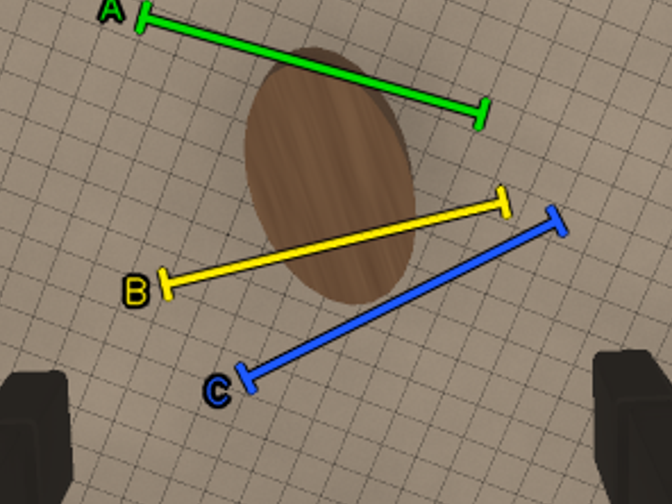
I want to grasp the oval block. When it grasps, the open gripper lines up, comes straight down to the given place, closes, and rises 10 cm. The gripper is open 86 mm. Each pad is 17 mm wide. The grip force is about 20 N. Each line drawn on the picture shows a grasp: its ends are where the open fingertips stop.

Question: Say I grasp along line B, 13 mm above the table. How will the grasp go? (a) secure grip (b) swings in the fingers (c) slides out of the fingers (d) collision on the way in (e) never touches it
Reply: a
